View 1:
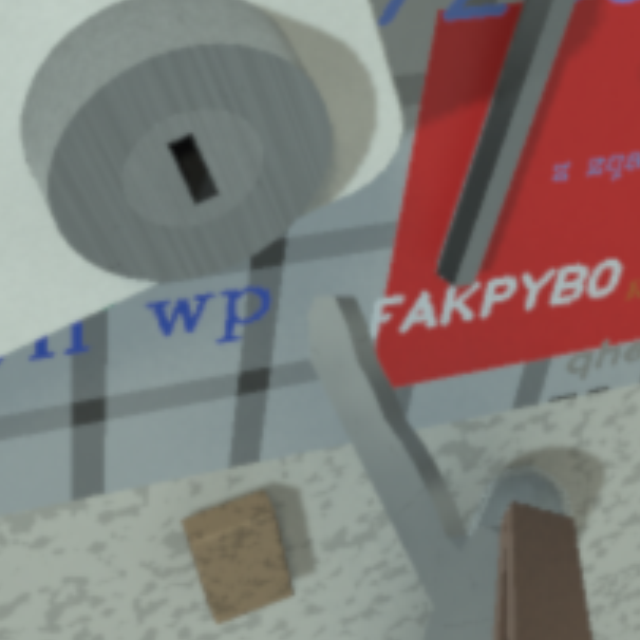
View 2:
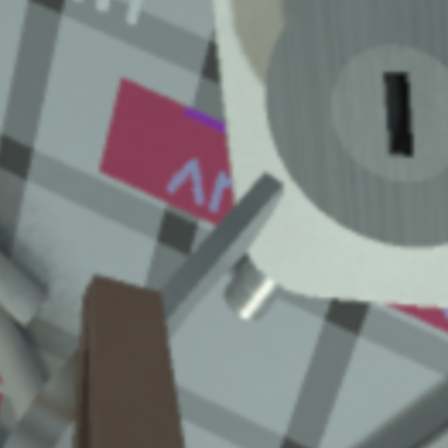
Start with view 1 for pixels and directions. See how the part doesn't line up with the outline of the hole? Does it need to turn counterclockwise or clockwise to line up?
counterclockwise
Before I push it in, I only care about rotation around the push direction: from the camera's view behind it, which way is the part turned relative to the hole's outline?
Clockwise
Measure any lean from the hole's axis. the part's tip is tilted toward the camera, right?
no
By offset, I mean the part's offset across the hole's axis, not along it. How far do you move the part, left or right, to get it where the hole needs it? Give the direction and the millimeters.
5 mm left
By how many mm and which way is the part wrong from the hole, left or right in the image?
5 mm right
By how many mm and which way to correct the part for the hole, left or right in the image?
5 mm left
